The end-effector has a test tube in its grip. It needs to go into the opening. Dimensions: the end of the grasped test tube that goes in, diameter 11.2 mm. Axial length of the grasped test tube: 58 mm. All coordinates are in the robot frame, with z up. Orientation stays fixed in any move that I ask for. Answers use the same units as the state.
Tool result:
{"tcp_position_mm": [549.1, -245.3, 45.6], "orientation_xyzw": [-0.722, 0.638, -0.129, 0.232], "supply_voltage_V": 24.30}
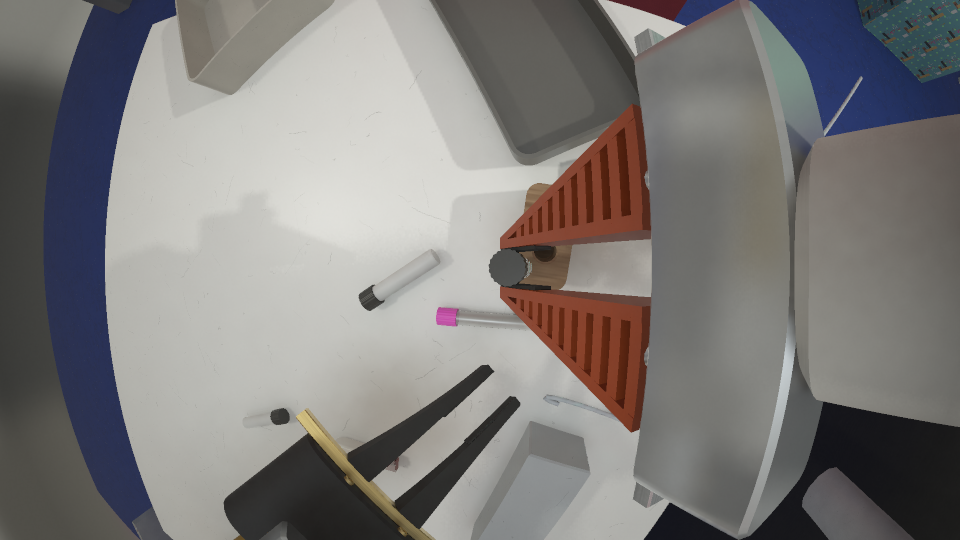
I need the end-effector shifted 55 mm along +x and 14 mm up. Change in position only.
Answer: [55.0, 0.0, 14.0]
